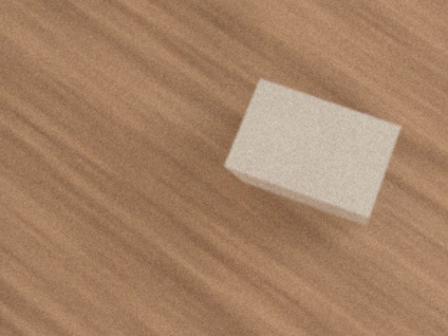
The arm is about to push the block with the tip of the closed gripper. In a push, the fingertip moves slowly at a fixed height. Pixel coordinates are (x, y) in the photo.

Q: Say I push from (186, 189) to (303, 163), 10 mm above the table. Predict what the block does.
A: It slides along with almost no turn.
